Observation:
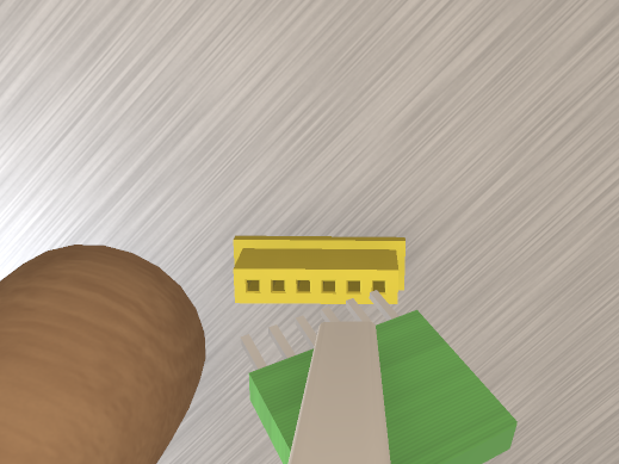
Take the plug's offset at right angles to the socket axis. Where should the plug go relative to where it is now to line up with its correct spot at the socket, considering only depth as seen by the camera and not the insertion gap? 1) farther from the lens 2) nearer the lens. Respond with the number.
1

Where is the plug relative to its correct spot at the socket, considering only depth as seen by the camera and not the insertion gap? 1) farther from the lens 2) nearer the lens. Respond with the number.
2

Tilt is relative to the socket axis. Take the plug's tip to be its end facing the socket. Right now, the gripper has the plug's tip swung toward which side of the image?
Left

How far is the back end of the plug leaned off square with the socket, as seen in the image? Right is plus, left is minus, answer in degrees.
32.5°

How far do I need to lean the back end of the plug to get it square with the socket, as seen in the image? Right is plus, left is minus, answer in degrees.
-32.5°

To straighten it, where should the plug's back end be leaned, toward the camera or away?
It should be leaned toward the camera.
